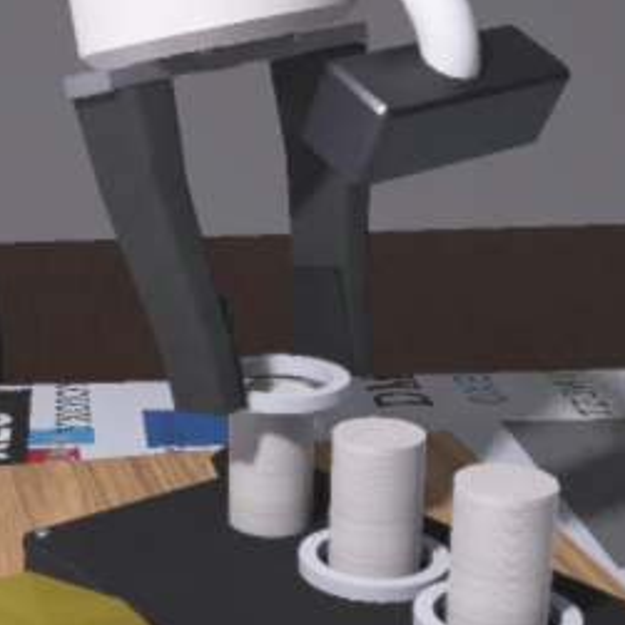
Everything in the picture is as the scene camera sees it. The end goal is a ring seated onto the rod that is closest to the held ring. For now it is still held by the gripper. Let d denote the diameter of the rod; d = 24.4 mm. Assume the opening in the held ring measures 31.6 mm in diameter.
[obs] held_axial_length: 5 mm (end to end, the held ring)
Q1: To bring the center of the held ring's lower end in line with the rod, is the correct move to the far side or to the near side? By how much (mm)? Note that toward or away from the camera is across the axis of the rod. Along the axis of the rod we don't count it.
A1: Unclear from this view: somewhere between 4 mm to the near side and 6 mm to the far side. I'd look again from closer, or from another side.

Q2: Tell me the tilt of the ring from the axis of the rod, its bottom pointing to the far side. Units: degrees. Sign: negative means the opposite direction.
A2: 0

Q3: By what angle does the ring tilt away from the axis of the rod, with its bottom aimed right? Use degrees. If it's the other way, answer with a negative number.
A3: 0

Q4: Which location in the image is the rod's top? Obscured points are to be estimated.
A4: (272, 392)

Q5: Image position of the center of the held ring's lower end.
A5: (277, 391)

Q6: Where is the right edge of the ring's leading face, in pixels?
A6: (349, 392)

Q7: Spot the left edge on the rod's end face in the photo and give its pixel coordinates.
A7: (230, 391)

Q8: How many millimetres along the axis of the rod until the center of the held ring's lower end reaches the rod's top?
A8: 0 mm

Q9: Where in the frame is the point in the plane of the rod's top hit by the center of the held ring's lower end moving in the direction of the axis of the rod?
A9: (277, 391)

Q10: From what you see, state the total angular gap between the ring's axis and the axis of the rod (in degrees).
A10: 0
